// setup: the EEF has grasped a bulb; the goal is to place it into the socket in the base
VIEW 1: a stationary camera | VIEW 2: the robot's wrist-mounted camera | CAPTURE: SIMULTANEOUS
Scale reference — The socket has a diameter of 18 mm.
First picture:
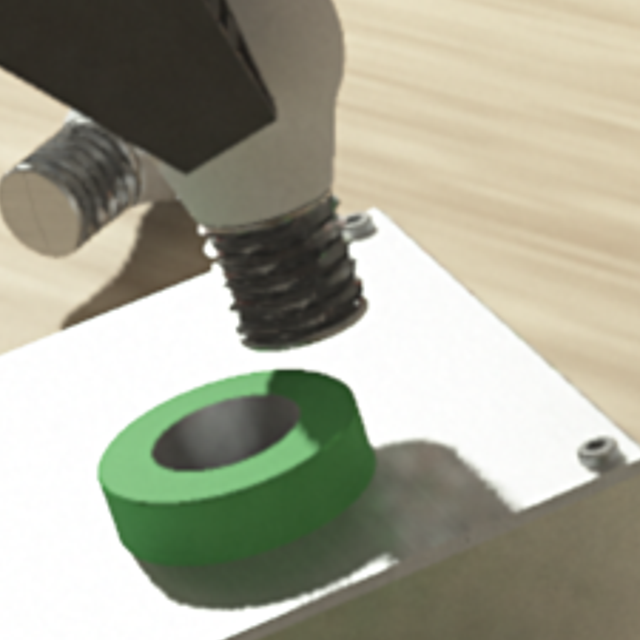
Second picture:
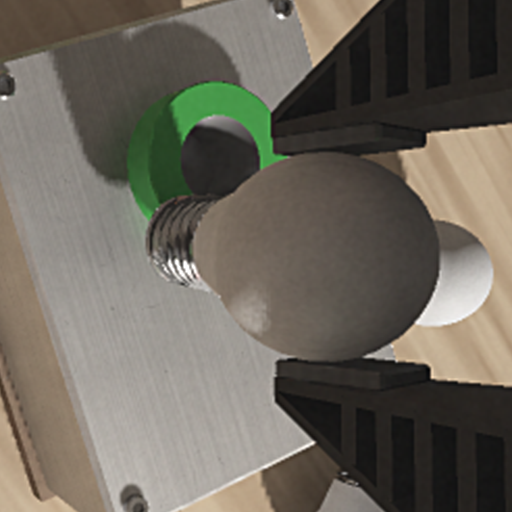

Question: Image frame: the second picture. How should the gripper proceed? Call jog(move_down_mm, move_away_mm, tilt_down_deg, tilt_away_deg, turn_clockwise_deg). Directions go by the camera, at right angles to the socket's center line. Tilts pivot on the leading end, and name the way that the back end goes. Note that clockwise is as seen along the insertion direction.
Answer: jog(-13.7, 12.9, -5, 0, 0)
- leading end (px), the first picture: [305, 326]
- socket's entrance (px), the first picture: [225, 432]
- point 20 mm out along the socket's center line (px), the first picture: [175, 284]
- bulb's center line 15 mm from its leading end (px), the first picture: [269, 213]
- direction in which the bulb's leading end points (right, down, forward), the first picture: [0.22, 0.90, 0.38]
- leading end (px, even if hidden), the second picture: [182, 239]
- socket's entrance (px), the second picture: [221, 161]
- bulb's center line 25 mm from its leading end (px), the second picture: [270, 250]
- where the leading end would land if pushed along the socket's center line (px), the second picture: [172, 240]
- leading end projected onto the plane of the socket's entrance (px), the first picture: [314, 352]

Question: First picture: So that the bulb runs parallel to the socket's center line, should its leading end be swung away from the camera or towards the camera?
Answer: away

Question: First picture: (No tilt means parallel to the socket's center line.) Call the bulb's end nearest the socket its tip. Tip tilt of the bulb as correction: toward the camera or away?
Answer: As correction, the tip should be tilted 5° away from the camera.
